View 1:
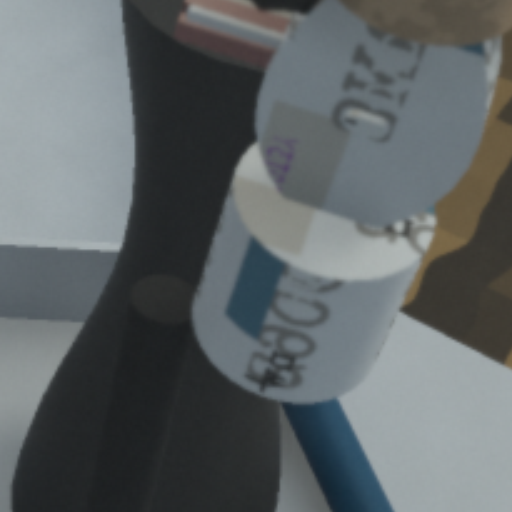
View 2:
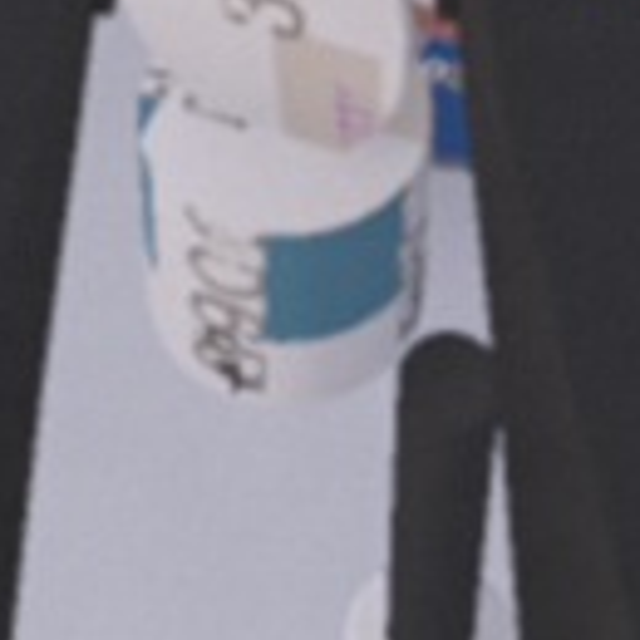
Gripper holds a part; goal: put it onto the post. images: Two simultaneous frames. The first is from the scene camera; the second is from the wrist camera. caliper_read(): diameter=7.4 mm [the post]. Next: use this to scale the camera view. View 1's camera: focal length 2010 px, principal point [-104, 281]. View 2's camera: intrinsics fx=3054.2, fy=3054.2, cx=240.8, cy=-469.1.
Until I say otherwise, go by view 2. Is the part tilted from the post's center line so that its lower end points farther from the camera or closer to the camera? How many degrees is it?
8 degrees closer
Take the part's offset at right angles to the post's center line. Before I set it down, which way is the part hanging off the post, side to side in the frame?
Left
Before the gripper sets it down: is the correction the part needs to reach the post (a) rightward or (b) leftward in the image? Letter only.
a
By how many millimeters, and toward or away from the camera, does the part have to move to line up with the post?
5.5 mm toward the camera.
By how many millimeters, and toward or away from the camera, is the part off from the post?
5.5 mm away from the camera.
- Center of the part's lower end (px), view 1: [285, 327]
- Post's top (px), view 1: [165, 298]
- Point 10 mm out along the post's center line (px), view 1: [182, 227]
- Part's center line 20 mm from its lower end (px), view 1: [334, 200]
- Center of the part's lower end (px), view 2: [286, 287]
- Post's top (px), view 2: [449, 380]
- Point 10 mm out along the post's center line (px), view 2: [454, 315]
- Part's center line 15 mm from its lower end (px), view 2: [284, 156]
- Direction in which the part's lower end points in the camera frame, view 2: [0.02, 0.74, 0.67]
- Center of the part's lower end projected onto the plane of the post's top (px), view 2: [286, 300]
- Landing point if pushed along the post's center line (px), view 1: [281, 342]
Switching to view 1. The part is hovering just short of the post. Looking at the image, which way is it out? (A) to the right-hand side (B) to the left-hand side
A
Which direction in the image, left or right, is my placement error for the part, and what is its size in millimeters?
Right, 12.5 mm
